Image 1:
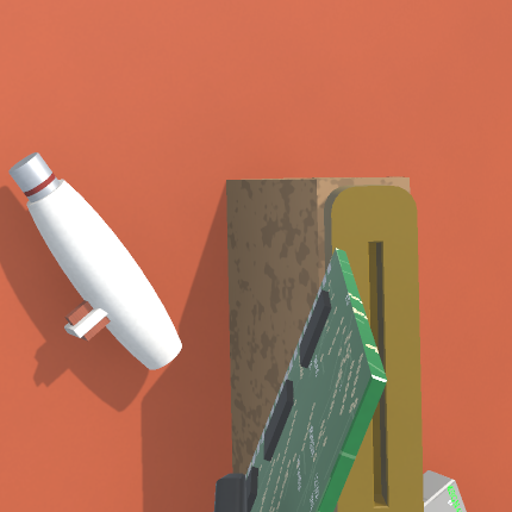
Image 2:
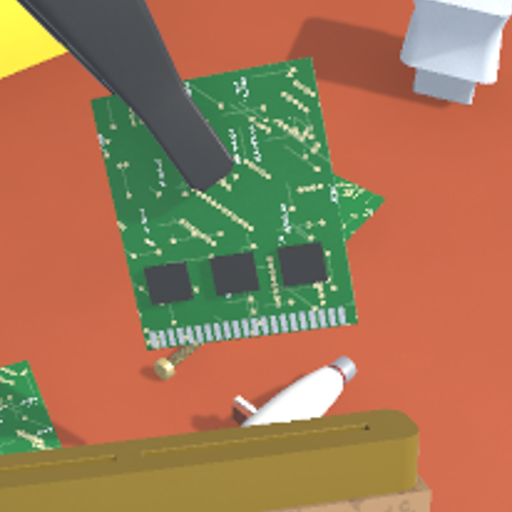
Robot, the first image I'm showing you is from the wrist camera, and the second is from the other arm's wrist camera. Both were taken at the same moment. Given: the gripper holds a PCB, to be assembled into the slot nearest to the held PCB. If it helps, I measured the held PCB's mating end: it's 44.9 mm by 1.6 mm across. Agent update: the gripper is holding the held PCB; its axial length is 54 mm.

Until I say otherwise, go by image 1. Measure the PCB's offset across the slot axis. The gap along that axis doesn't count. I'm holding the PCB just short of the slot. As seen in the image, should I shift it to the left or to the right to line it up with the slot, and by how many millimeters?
To the right, 16.8 mm
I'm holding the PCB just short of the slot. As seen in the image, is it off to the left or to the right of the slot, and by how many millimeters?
To the left, 16.8 mm
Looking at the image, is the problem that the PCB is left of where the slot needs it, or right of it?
It's left of it.
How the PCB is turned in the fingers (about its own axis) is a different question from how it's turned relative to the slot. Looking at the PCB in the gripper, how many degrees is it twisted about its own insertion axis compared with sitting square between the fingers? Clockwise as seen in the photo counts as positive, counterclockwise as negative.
22°
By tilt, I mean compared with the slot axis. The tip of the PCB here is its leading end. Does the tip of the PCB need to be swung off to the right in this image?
No.
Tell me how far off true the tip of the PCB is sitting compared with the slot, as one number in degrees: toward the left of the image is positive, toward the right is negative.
-3°
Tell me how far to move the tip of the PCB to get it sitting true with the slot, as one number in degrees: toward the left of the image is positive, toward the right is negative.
3°
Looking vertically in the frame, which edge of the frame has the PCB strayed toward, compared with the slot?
The top edge
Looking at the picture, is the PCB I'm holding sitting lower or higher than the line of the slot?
higher
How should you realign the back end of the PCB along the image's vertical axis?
Tilt it up
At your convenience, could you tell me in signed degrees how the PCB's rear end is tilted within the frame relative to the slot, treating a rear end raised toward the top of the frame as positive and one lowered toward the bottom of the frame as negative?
-8°
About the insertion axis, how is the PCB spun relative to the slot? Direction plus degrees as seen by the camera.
CW 22°
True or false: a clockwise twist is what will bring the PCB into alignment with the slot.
False
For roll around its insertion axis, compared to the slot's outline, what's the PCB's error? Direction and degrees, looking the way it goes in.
Clockwise 22°
